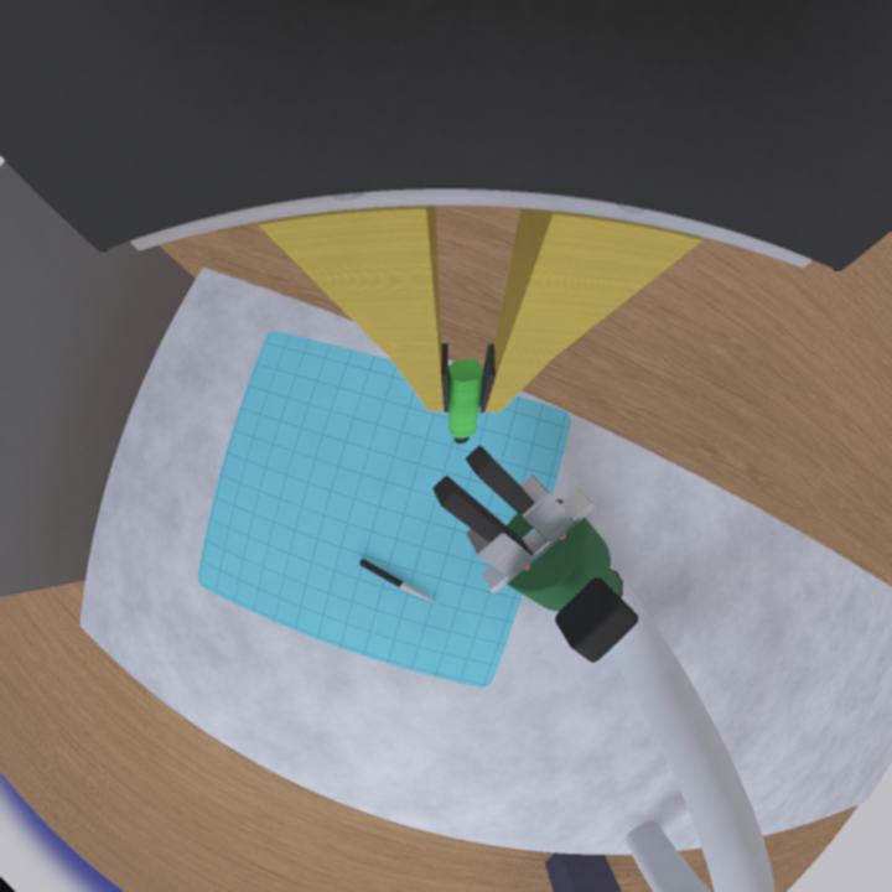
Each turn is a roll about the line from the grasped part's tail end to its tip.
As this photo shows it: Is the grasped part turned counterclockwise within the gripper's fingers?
Yes
